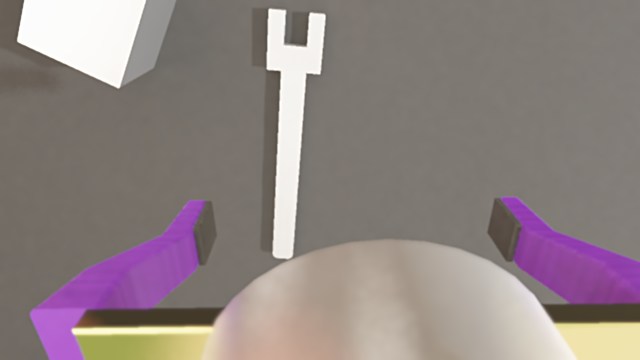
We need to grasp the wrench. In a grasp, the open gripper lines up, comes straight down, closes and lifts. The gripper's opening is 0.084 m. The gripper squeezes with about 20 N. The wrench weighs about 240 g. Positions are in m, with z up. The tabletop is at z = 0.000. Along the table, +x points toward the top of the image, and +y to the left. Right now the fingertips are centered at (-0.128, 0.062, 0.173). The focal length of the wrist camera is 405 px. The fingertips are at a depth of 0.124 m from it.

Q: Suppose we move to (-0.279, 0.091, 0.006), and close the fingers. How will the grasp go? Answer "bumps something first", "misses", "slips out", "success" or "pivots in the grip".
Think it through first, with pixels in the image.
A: Open fingertips: (246, 264) and (346, 263)
Their height above the table: 0.006 m
Way in: clear.
Between the pads: nothing. They close 0.002 m to the side of it.
Answer: misses

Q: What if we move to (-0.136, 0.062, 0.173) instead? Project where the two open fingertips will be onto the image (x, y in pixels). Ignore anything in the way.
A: (218, 241) and (484, 238)

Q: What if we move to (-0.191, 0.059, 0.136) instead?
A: (255, 293) and (439, 291)

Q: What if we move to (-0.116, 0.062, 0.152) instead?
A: (224, 155) and (474, 153)
